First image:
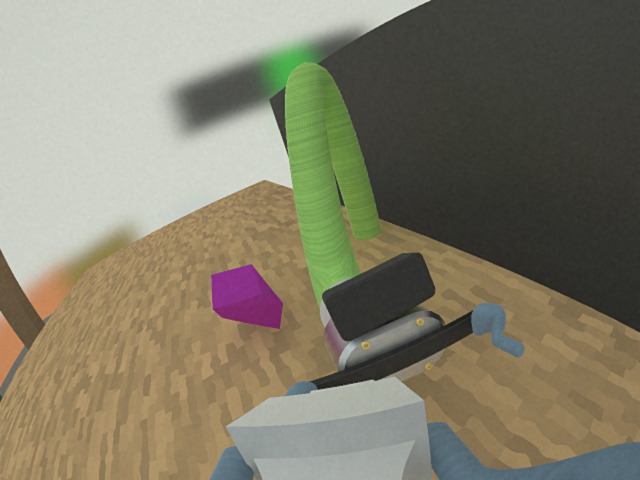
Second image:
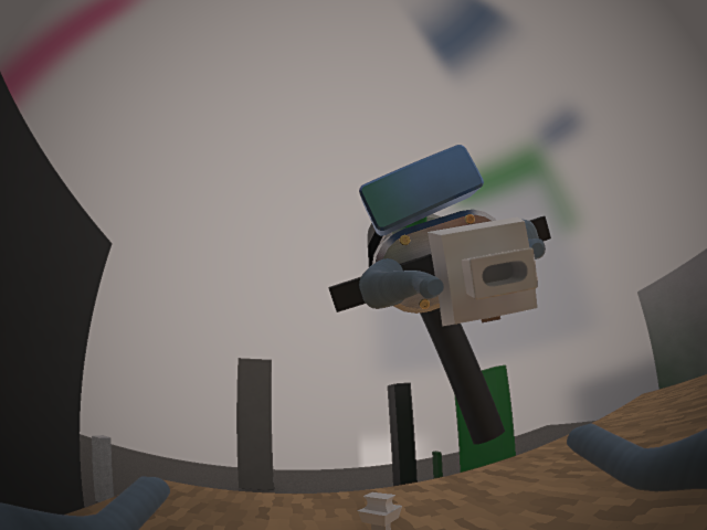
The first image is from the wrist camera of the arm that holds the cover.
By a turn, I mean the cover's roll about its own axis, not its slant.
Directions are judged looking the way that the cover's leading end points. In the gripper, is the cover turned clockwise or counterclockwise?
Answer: Counterclockwise

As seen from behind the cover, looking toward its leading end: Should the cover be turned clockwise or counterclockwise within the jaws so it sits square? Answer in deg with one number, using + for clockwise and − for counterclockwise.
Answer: +9

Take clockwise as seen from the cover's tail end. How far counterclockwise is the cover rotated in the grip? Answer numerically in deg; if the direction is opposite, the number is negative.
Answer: +9

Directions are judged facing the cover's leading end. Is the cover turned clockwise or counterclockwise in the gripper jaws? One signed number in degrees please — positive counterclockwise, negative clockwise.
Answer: -9
